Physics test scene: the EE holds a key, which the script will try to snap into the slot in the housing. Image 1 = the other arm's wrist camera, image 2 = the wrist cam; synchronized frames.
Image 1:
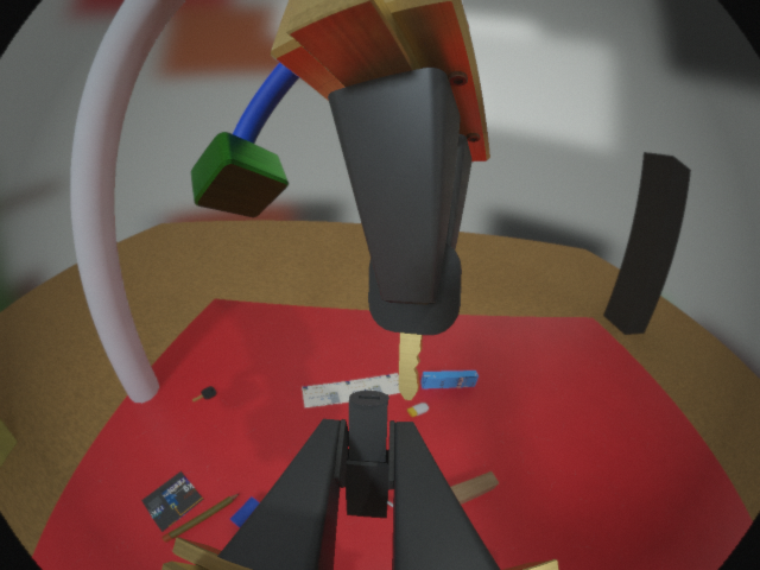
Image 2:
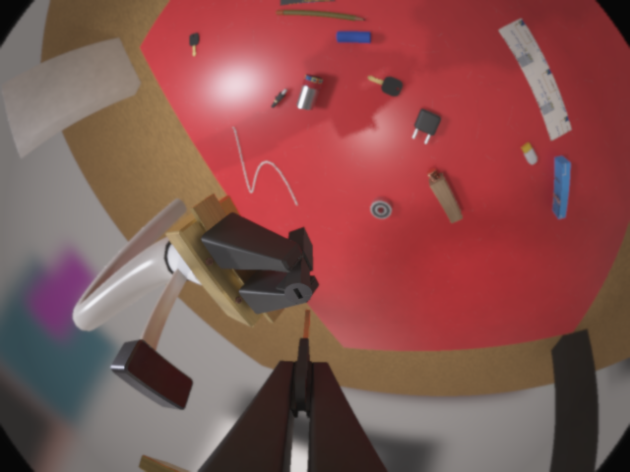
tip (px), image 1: [408, 398]
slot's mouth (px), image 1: [369, 397]
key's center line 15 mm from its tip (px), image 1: [411, 352]
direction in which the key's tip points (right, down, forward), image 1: [-0.02, 1.00, 0.05]
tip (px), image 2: [308, 310]
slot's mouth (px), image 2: [298, 293]
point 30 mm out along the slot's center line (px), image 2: [295, 350]
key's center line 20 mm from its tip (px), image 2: [305, 345]
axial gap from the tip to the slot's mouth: 0.2 mm
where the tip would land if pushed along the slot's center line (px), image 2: [308, 310]
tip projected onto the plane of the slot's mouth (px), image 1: [408, 399]
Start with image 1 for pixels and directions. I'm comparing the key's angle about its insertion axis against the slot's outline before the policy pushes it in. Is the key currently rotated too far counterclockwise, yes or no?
No.
